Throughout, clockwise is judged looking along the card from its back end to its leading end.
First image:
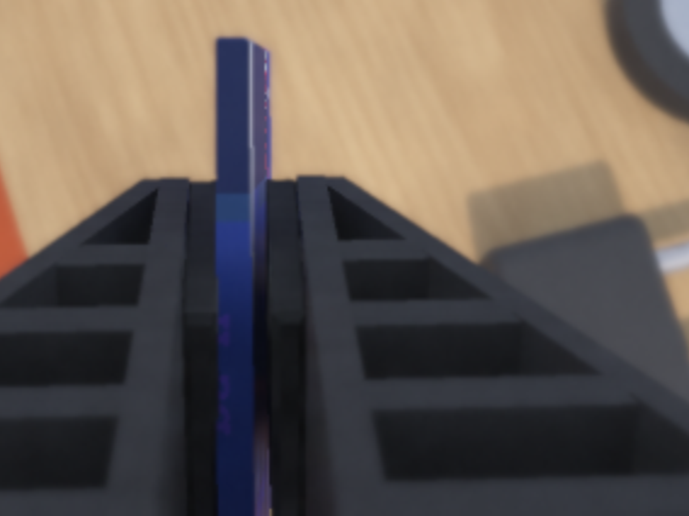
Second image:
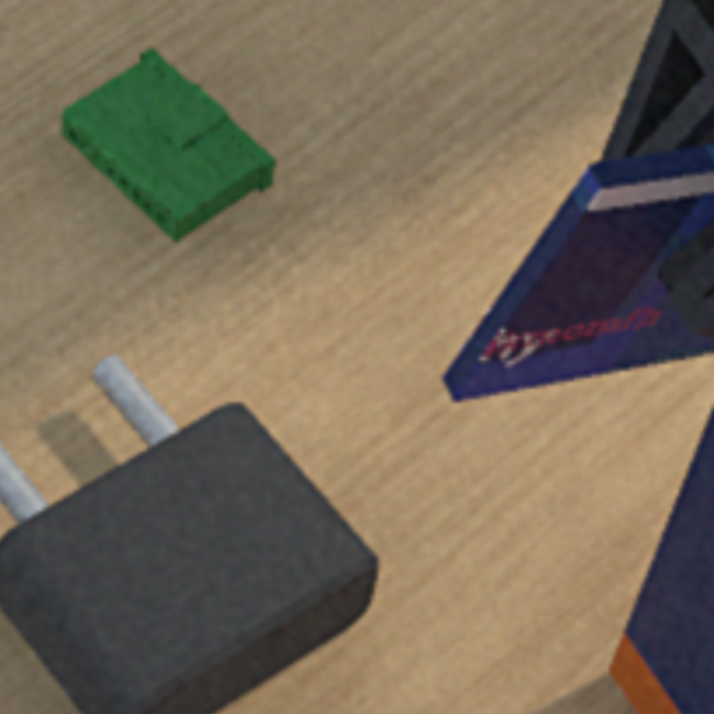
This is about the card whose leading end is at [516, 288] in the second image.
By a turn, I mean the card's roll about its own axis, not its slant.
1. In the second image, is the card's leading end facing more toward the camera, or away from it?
toward
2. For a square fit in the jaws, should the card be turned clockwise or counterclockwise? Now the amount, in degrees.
4 degrees clockwise
